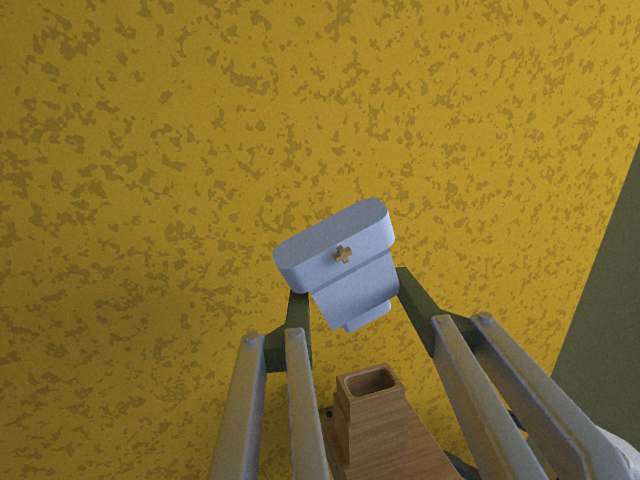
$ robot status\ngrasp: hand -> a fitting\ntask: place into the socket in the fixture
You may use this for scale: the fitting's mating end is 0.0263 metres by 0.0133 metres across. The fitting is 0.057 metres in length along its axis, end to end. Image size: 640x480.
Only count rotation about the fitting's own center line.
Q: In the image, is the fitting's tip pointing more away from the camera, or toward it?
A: Away
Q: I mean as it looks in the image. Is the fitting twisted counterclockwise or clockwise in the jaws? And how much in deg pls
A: Counterclockwise, 16°
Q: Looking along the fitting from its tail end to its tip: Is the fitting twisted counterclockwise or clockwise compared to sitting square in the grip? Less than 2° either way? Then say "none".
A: Counterclockwise
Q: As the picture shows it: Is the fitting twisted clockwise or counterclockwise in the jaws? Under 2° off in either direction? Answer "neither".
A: Counterclockwise
